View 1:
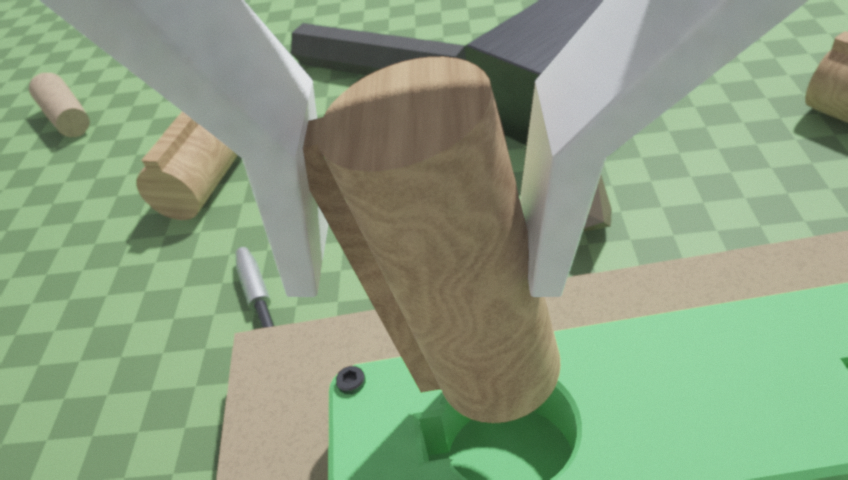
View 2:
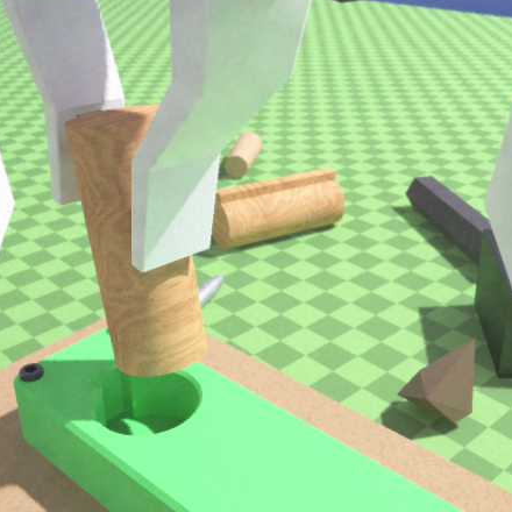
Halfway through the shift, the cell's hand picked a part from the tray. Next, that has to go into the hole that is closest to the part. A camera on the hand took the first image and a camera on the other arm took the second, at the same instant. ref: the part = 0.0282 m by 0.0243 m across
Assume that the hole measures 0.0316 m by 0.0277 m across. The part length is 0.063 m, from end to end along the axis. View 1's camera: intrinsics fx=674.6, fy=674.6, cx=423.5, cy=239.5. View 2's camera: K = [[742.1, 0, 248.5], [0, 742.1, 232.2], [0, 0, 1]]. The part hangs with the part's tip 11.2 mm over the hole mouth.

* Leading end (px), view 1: (498, 366)
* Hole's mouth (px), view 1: (506, 423)
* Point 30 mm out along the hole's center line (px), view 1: (499, 332)
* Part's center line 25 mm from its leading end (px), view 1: (468, 287)
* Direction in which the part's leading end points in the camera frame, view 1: [0.28, 0.67, 0.68]
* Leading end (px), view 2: (161, 352)
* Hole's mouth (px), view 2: (146, 397)
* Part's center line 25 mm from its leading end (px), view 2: (144, 264)
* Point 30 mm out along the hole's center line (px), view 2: (136, 299)
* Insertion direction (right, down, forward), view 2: [0.02, 0.90, 0.43]
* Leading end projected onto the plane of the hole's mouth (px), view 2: (164, 387)
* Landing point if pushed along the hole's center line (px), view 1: (501, 397)
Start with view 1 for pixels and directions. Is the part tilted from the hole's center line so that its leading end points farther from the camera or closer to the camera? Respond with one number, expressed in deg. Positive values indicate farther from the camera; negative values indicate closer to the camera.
+1
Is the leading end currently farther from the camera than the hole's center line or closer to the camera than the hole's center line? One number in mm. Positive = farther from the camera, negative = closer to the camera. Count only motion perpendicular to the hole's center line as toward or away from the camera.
+6.2
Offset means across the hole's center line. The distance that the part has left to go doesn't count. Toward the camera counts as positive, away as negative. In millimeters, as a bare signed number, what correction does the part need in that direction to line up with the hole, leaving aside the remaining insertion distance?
6.2
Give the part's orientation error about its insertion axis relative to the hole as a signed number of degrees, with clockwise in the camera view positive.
6°
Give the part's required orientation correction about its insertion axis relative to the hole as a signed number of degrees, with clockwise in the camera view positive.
-6°
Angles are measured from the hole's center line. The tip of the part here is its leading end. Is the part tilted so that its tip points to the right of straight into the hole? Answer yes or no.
yes
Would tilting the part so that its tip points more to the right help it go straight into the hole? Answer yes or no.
no
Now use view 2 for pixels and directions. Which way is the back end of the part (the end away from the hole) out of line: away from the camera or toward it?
Away from the camera
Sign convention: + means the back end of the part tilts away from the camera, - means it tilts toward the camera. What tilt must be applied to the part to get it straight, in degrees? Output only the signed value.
-7
